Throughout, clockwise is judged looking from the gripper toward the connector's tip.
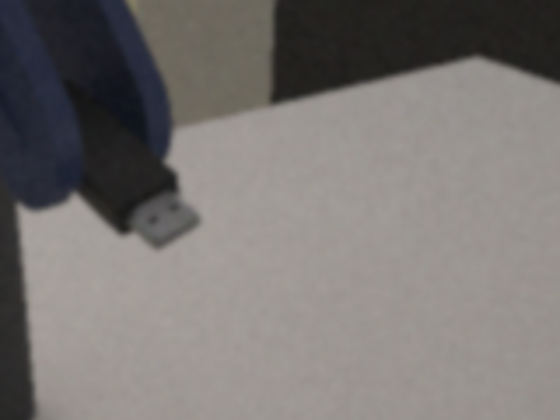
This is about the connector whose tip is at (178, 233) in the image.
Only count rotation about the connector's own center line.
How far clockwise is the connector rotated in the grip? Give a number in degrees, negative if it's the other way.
16
